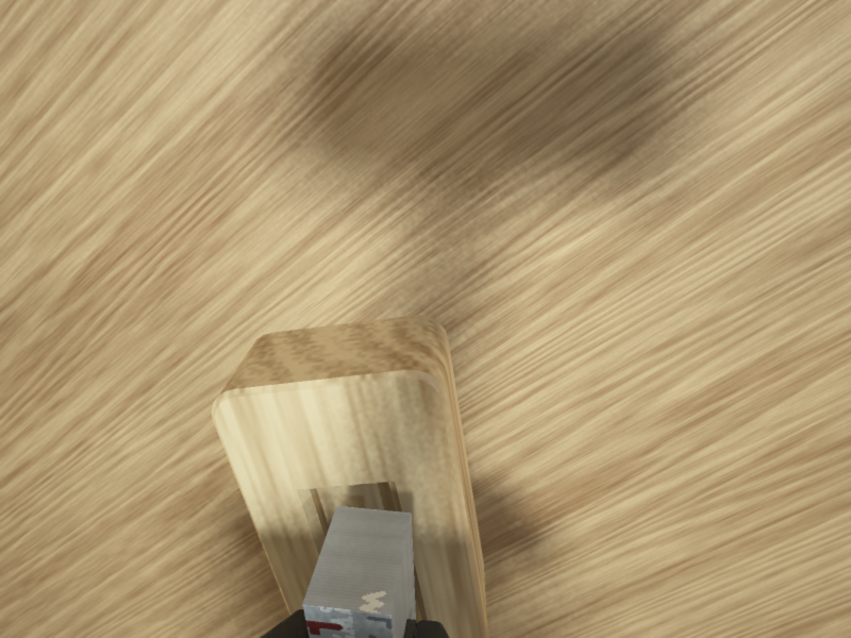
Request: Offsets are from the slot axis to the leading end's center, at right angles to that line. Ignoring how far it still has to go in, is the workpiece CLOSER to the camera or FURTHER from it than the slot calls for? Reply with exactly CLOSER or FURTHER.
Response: CLOSER
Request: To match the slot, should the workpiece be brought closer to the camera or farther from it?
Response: Farther
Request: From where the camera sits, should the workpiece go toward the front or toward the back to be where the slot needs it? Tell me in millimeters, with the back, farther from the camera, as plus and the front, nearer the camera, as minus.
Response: +3.7 mm
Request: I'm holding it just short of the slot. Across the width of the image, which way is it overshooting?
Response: To the right.
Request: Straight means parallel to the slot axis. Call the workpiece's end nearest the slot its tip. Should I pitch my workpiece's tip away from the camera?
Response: Yes.
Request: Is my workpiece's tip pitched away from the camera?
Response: No.
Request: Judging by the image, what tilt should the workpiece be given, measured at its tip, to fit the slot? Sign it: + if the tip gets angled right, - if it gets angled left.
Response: -4°
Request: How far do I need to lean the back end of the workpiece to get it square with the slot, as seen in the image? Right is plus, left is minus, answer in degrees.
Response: 4°
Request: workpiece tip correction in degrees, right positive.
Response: -4
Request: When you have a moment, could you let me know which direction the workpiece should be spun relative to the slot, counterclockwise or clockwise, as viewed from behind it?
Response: Counterclockwise
